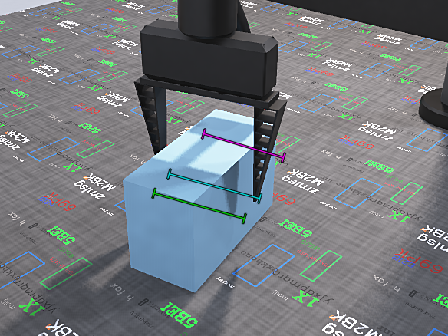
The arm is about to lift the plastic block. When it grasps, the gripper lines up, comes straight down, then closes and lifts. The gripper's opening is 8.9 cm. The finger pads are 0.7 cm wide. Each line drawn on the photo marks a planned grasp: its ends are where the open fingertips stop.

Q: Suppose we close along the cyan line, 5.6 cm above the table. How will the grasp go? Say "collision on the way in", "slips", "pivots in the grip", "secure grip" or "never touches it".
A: secure grip
